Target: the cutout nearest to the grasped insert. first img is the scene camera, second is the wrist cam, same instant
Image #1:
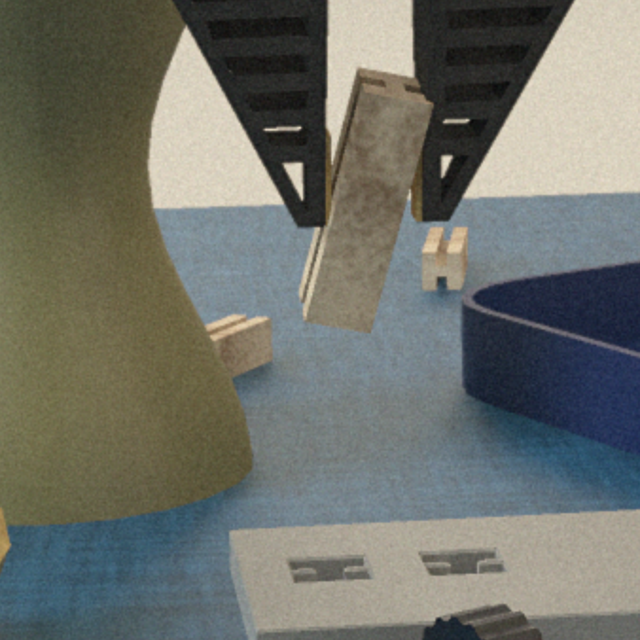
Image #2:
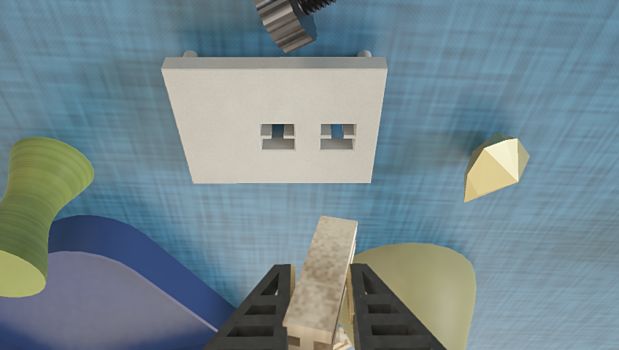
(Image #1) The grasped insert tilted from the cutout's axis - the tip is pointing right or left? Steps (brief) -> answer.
Tip at (334, 312)
30 mm back along its center line: (379, 144)
If it were straight, that would be at (329, 128)
The difference has a component of 49.3 px right
At about 6.33 px/mm, that's 49.3 / 6.33 = 7.8 mm
Its tail end leans asin(7.8 / 30) = 15° that way, so its tip points left
So: left
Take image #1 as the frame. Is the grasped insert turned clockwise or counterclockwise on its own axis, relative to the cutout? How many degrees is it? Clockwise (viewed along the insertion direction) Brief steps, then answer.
Across its tip, its midline runs from (301, 307) to (366, 318)
Matched to the cutout, that would run from (301, 306) to (366, 318)
So it's rolled about 1° counterclockwise
So: counterclockwise, 1°
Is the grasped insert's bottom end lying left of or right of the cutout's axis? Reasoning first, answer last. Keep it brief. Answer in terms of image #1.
Tip at (334, 312), cutout at (330, 568)
Gap along the axis ≈ 42.4 mm
Pushed straight in, it lands at (341, 567)
Its miss has a component of 11.0 px right
Scale that way ≈ 6.13 px/mm
Offset = 11.0 / 6.13 = 1.8 mm
So: right
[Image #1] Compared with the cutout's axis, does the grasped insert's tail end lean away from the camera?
no
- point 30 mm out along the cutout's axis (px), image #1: (325, 388)
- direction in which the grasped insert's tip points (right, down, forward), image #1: [-0.21, 0.91, 0.37]
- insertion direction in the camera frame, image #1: [0.04, 0.99, 0.13]
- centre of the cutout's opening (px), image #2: (337, 137)
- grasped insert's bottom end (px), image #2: (338, 232)
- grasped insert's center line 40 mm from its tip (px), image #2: (306, 343)
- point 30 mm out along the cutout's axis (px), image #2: (342, 200)
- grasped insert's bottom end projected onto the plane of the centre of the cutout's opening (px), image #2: (332, 138)
